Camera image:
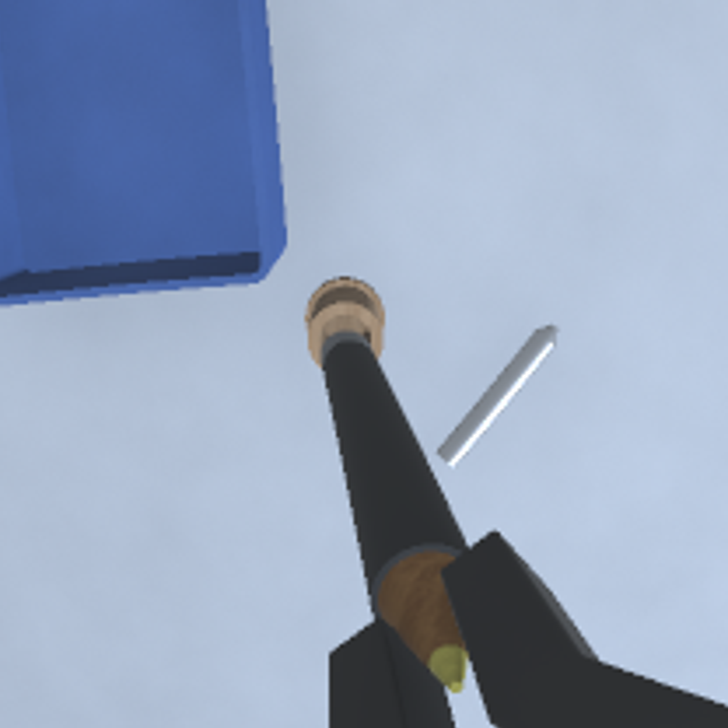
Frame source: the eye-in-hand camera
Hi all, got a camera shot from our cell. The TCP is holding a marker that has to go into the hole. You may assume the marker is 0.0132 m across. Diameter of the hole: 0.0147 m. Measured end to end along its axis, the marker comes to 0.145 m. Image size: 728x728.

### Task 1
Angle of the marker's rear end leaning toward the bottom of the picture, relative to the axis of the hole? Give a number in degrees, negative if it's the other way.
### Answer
0

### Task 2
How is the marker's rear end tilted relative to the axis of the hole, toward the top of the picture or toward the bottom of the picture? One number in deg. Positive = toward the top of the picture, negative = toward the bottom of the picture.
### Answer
0

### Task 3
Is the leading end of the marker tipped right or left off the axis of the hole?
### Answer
Left

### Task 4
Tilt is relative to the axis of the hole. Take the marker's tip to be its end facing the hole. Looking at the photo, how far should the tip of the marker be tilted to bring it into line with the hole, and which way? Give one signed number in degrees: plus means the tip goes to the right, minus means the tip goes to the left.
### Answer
4°
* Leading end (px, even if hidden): (345, 354)
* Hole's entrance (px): (345, 340)
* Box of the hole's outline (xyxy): [319, 314, 371, 365]
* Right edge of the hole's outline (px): (371, 341)
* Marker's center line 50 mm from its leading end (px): (364, 408)
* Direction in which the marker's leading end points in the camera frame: [0.05, -0.32, 0.95]

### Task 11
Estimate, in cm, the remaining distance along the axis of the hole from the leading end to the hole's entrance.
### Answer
Hard to tell from nearly end-on: roughly 0.40 to 3.00 cm. A look from the side would settle it.
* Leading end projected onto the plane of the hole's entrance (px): (345, 336)
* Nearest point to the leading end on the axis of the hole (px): (345, 359)
